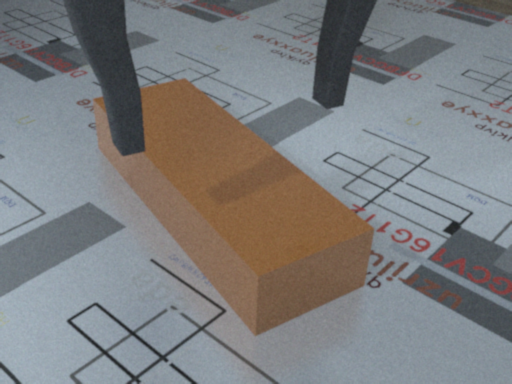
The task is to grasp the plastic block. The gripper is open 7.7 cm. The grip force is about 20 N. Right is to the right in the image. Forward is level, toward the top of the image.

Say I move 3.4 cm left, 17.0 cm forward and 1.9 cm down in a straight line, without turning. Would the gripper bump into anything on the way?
No
